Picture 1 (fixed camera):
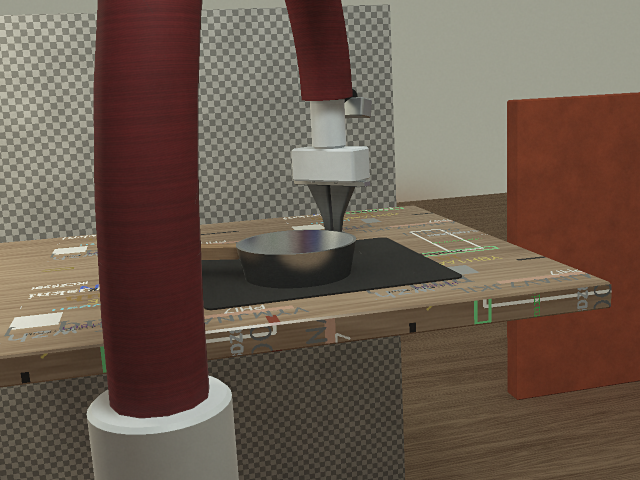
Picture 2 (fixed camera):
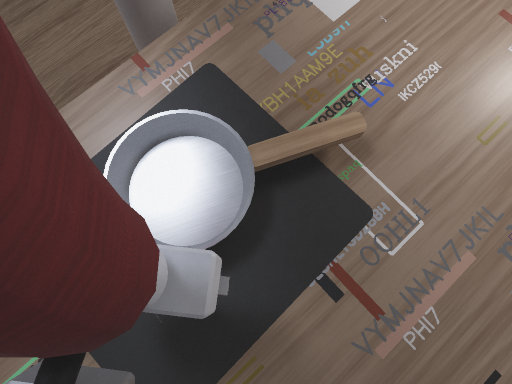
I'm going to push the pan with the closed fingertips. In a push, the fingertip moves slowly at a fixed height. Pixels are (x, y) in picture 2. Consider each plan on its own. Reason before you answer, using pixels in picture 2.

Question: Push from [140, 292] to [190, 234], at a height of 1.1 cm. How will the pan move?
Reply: Center of mass: [193, 183]
Looking along the push, its line passes 3.0 cm right of the center of mass.
Pushing on the right turns it counterclockwise.
Answer: It slides, and turns counterclockwise by about 10° (seen from above).

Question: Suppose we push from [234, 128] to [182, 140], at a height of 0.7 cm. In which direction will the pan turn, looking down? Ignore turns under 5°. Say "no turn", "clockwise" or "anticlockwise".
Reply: Center of mass: [193, 183]
Looking along the push, its line passes 4.9 cm right of the center of mass.
Pushing on the right turns it counterclockwise.
Answer: anticlockwise

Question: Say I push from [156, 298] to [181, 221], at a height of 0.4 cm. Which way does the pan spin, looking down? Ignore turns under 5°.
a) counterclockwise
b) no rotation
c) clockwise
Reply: Center of mass: [193, 183]
Looking along the push, its line passes 0.2 cm left of the center of mass.
That leaves almost no lever to turn it.
Answer: b
